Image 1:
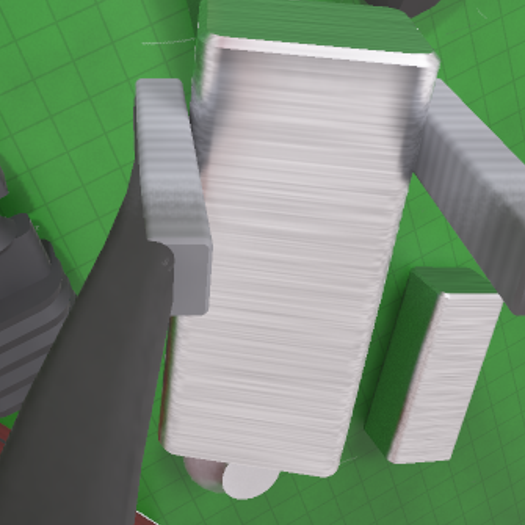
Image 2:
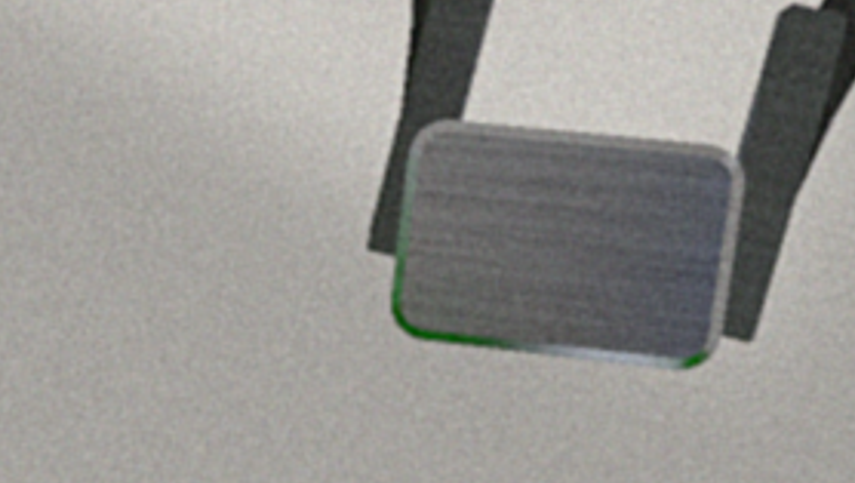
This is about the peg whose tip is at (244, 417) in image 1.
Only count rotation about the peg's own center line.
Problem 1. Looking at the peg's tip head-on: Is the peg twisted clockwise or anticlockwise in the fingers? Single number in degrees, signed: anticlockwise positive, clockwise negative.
7

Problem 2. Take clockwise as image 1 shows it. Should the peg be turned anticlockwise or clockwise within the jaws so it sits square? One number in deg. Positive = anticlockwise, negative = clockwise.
7

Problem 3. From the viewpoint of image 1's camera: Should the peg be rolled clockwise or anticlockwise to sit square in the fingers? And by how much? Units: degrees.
7° anticlockwise

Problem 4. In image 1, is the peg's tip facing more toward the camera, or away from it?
away
